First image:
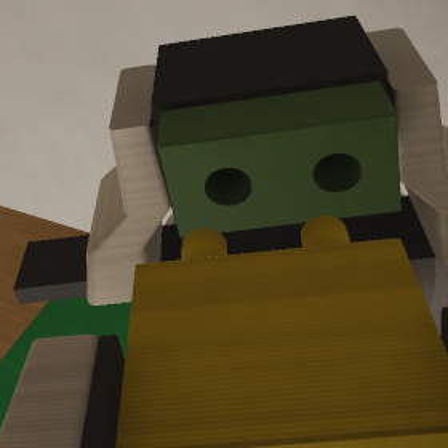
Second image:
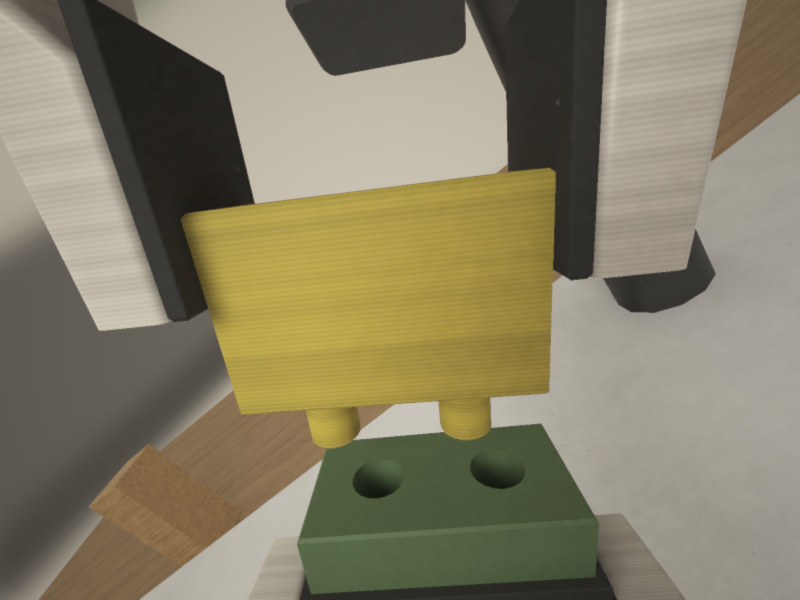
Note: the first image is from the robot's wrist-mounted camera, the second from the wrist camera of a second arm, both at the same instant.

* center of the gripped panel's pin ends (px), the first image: [263, 236]
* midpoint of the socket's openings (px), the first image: [282, 180]
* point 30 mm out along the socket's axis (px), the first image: [317, 362]
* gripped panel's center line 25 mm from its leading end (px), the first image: [288, 417]
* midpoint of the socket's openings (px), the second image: [437, 472]
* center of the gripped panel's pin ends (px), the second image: [400, 430]
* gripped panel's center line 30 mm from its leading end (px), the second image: [369, 199]
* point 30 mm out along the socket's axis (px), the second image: [415, 273]
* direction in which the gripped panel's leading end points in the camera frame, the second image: [0.12, 0.93, 0.34]
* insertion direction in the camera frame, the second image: [0.13, 0.94, 0.32]
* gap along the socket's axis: 9.2 mm
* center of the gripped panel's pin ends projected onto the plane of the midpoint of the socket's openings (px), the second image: [408, 484]
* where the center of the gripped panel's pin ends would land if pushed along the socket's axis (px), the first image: [257, 192]

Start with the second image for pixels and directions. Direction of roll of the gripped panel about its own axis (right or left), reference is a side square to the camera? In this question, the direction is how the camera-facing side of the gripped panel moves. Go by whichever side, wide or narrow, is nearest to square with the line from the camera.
left

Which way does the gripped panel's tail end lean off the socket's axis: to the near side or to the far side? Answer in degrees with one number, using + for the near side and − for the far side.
1

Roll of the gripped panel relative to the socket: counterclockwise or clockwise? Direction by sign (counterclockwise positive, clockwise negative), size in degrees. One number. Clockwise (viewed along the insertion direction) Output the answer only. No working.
-2

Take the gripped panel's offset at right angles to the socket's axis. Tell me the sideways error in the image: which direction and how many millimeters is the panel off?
Left, 4.3 mm

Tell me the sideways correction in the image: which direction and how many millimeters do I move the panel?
Right, 4.3 mm

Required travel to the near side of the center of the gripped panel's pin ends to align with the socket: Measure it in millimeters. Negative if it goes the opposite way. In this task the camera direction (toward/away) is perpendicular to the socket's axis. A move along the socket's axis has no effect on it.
-1.6

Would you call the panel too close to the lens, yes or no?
Yes

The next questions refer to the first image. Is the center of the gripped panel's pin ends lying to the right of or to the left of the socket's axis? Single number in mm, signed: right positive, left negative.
-4.2

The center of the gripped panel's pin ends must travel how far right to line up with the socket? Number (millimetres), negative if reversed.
4.2

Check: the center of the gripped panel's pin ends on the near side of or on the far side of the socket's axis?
far side
